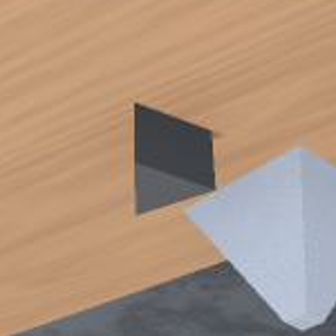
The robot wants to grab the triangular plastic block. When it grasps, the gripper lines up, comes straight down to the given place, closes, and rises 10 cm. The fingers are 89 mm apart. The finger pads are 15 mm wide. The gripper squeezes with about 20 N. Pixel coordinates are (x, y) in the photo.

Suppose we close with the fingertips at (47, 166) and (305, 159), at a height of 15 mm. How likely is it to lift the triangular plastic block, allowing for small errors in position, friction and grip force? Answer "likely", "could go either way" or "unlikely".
likely
